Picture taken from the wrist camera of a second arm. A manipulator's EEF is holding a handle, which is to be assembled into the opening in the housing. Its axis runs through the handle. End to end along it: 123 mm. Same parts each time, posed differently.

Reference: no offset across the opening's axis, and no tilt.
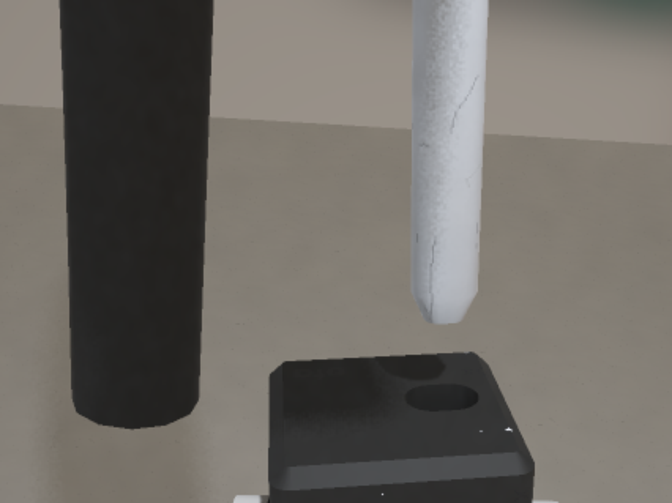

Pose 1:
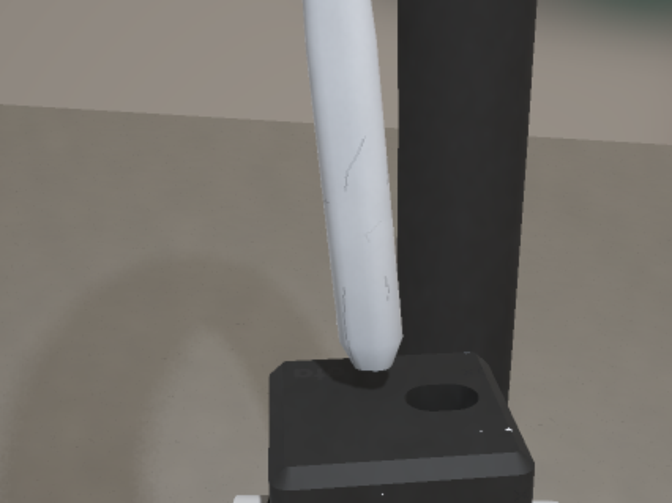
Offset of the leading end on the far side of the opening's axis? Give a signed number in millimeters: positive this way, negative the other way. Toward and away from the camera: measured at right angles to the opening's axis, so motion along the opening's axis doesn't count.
2.0
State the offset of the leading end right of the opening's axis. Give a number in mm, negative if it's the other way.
-9.4
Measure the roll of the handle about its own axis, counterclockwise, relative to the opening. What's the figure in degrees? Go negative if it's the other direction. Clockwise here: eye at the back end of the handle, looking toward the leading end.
-25
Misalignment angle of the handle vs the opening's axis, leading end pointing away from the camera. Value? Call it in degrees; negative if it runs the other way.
-2
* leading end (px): (373, 365)
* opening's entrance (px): (441, 397)
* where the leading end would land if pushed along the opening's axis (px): (373, 390)
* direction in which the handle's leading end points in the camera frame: [0.07, 0.93, 0.37]
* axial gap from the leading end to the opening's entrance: 3.9 mm

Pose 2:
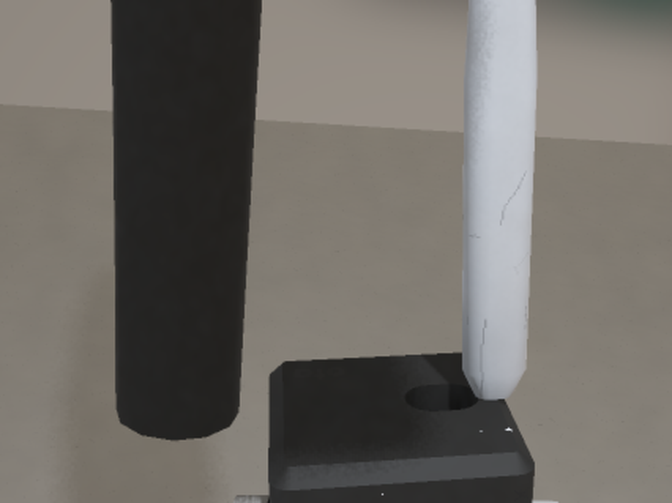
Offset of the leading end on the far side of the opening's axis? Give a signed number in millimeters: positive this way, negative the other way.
1.4
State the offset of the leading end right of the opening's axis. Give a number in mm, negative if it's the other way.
7.0
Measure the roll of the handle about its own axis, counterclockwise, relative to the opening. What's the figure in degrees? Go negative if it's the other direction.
-2
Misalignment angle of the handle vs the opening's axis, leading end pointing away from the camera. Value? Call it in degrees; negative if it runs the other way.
0
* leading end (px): (493, 393)
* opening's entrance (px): (441, 397)
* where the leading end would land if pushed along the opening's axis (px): (493, 394)
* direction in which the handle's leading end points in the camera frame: [0.01, 0.91, 0.41]
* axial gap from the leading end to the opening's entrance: 0.2 mm
